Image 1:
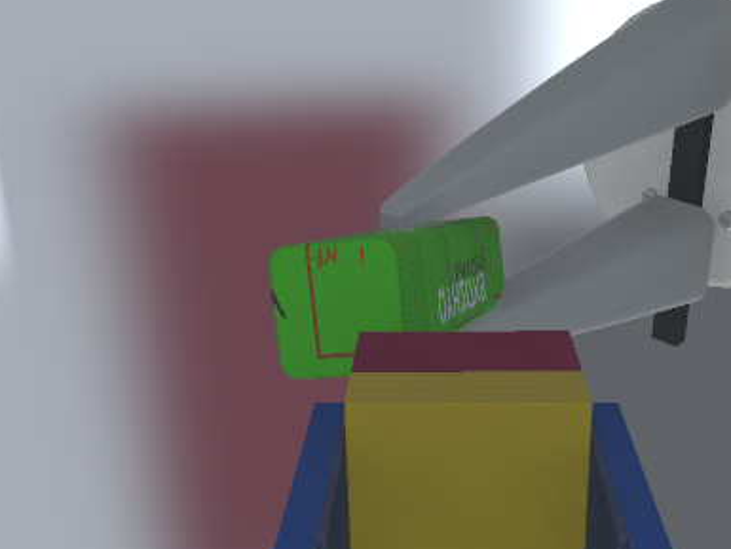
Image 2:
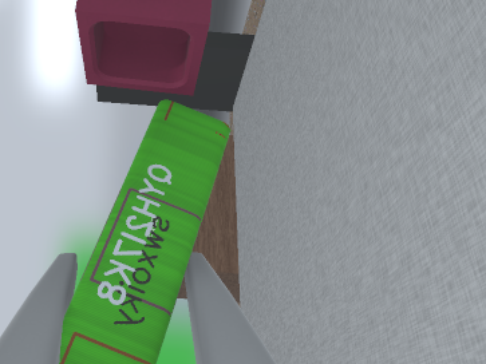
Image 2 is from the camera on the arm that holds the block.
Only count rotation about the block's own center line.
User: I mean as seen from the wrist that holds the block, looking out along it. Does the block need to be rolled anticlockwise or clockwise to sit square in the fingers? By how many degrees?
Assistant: 12 degrees anticlockwise
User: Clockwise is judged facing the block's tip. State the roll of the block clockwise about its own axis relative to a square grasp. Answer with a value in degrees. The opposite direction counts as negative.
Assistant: -12
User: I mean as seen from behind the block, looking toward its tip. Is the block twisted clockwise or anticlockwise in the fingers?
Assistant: Clockwise
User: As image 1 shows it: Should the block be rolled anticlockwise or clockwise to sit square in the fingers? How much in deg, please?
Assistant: 12 degrees clockwise
